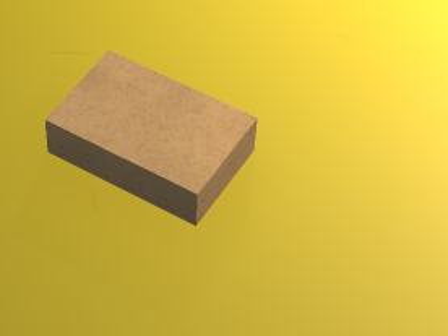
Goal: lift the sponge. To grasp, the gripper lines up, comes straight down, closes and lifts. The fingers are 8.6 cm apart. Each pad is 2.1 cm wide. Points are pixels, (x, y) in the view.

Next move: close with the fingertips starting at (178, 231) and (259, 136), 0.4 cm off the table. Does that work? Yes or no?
Yes
